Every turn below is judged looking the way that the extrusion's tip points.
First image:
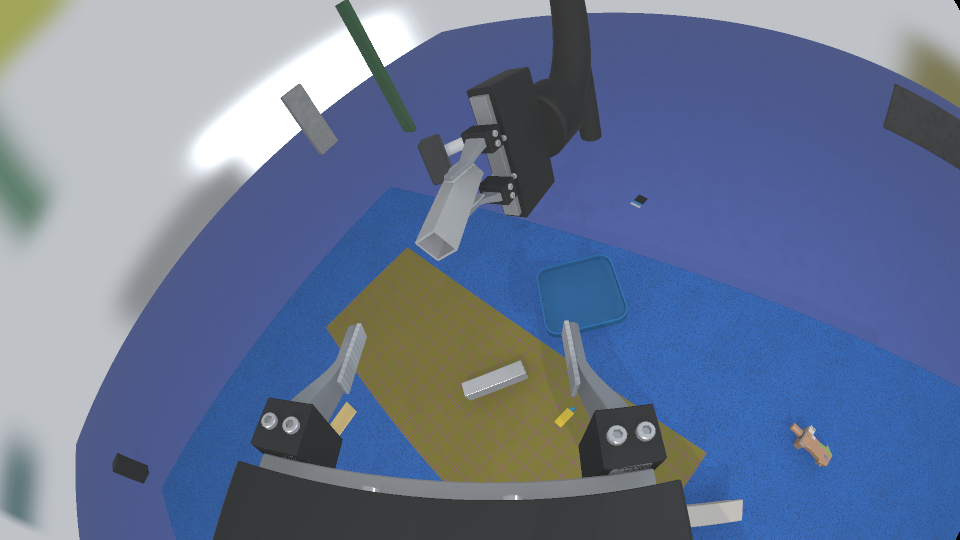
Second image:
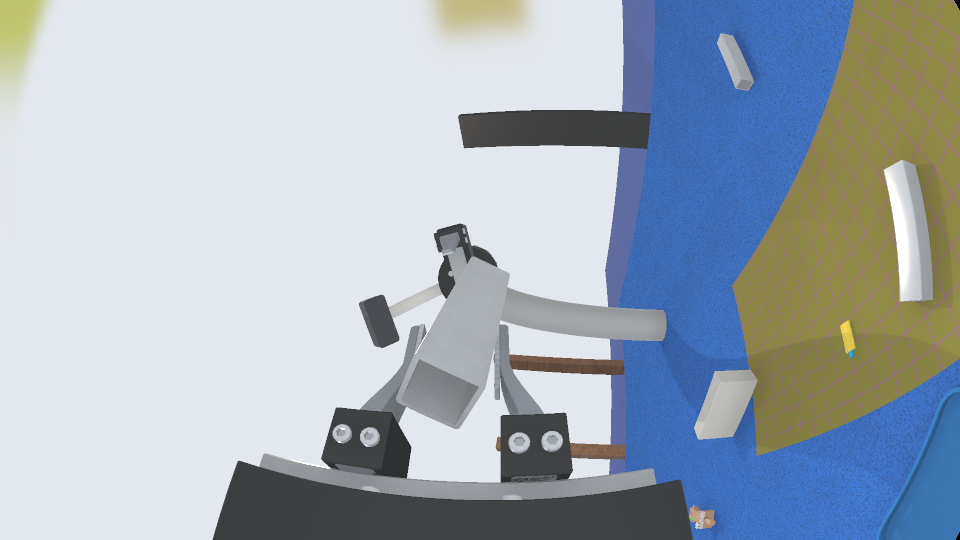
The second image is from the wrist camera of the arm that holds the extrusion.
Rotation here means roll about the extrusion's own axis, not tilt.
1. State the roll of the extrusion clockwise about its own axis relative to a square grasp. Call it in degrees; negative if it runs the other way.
26.6
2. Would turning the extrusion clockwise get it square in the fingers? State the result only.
No
